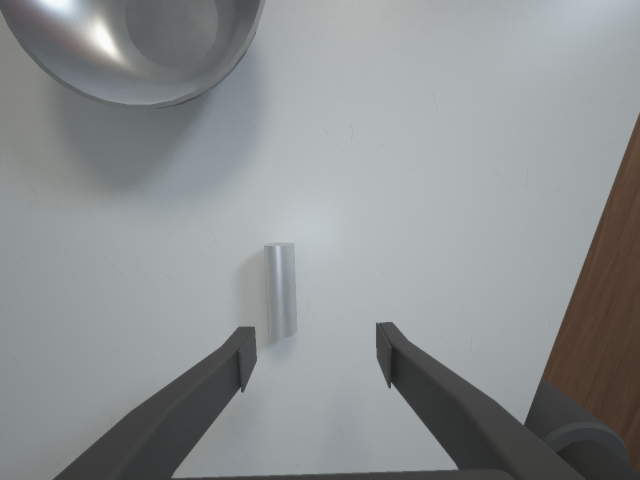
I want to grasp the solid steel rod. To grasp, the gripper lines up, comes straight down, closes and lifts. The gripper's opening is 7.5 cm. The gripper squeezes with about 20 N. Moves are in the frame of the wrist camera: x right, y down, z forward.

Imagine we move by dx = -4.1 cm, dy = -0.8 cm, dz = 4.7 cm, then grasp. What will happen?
It slips out as the fingers close.

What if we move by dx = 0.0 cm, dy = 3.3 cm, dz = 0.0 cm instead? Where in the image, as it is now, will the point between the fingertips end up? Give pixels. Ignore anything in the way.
[316, 393]

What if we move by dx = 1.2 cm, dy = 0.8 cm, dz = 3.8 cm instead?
[332, 332]

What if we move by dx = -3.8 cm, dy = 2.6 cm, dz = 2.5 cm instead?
[263, 363]

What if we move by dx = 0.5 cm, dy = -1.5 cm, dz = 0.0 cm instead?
[324, 317]

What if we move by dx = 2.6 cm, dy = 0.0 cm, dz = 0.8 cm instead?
[355, 336]

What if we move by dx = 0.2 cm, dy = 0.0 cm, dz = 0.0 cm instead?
[319, 341]

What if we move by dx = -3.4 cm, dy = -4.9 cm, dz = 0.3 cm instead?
[263, 262]
